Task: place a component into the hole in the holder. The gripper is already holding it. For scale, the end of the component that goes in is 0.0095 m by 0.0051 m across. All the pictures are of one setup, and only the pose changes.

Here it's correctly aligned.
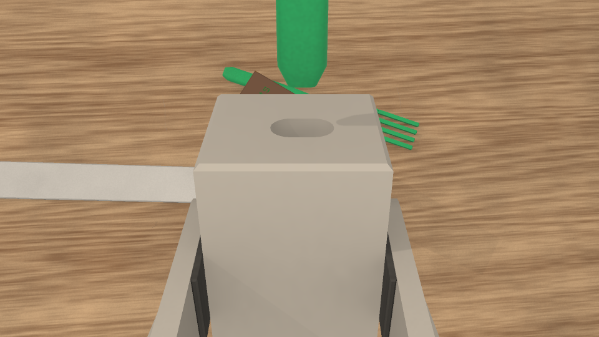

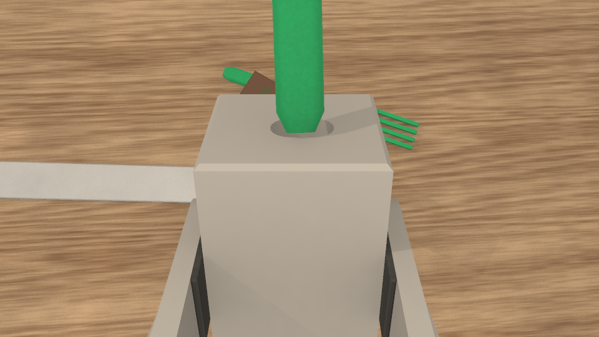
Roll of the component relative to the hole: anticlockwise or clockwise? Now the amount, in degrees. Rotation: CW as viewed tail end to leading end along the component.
8 degrees anticlockwise

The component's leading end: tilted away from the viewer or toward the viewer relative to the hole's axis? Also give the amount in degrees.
22 degrees toward

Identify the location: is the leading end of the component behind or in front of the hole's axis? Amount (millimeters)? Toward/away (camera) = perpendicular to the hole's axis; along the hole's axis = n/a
3.5 mm in front
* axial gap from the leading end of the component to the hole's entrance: 0.7 mm

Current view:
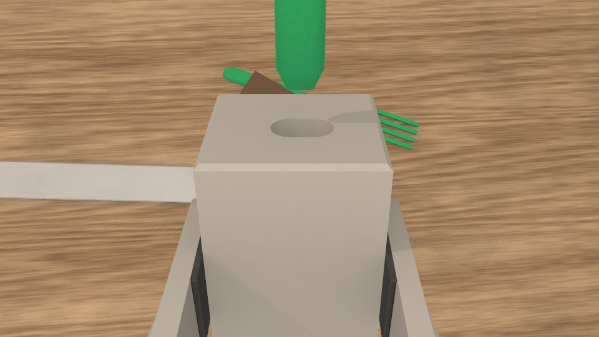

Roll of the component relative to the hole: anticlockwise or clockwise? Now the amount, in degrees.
0 degrees

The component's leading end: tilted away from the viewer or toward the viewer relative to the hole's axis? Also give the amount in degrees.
0 degrees

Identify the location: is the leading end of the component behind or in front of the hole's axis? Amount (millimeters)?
1.6 mm behind
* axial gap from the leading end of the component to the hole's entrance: 8.1 mm
